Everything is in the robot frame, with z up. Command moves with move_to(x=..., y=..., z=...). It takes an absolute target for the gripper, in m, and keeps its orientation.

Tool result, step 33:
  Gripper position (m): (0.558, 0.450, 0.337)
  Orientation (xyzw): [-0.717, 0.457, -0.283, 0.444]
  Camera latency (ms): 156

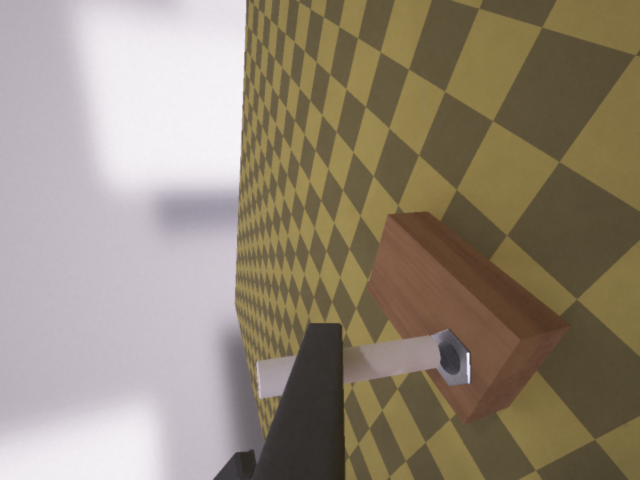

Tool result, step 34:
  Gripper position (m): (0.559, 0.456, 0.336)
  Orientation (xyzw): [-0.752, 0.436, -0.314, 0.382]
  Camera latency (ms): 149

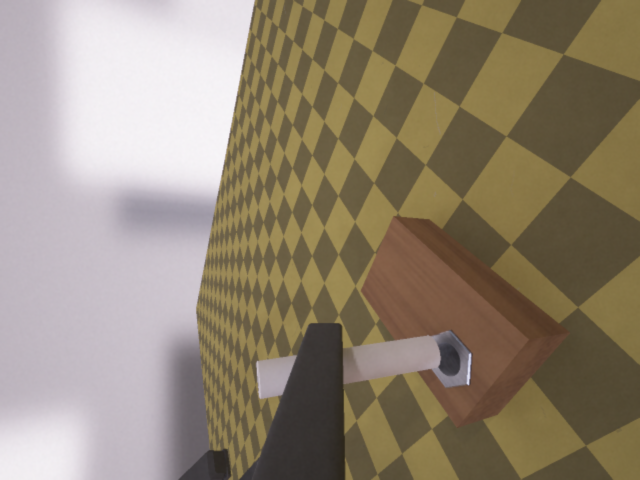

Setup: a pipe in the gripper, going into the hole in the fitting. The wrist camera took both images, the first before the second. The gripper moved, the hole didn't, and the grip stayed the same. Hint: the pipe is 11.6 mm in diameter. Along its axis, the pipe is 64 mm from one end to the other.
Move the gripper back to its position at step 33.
move_to(x=0.558, y=0.450, z=0.337)

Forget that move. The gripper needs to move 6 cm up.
move_to(x=0.559, y=0.456, z=0.396)
